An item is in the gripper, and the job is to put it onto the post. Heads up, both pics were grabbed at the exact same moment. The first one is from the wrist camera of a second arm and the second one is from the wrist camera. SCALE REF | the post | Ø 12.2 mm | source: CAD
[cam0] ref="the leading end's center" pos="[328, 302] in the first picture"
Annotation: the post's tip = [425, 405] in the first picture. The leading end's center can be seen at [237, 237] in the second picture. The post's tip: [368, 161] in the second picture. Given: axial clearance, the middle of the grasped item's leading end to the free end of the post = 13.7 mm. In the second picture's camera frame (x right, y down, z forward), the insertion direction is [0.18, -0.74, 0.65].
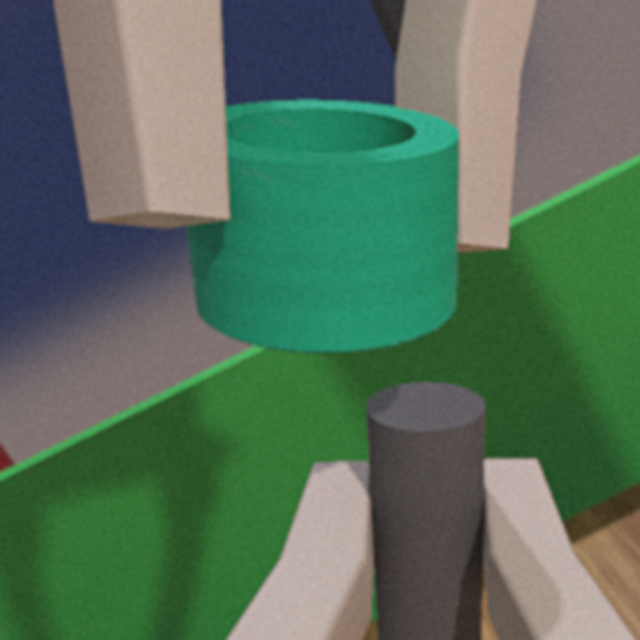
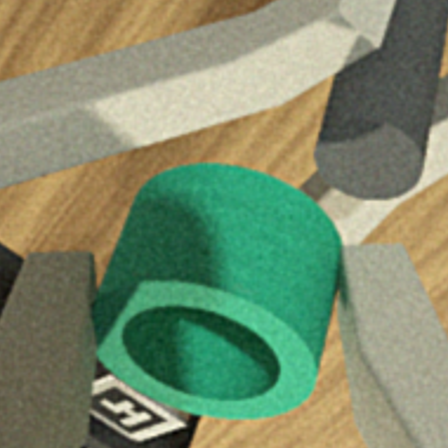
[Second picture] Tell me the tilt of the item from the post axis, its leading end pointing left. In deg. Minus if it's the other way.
0
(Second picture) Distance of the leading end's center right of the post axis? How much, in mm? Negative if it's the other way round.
-11
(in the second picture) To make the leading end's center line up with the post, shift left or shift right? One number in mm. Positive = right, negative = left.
+11
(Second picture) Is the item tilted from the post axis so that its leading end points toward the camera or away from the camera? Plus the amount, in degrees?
Toward, 3°
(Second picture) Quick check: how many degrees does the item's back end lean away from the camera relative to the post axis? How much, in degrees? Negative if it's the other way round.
+3
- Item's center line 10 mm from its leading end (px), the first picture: [323, 189]
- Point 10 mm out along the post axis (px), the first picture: [424, 312]
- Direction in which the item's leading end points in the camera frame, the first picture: [-0.05, 0.85, 0.52]
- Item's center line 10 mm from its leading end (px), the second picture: [213, 314]
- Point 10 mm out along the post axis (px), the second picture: [354, 227]
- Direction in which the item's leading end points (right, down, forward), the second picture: [0.20, -0.77, 0.61]
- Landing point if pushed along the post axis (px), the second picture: [265, 147]
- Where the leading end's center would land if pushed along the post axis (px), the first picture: [337, 440]
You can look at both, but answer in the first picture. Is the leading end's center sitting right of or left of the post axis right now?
Left
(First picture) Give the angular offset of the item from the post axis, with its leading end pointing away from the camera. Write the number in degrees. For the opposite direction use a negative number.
+3
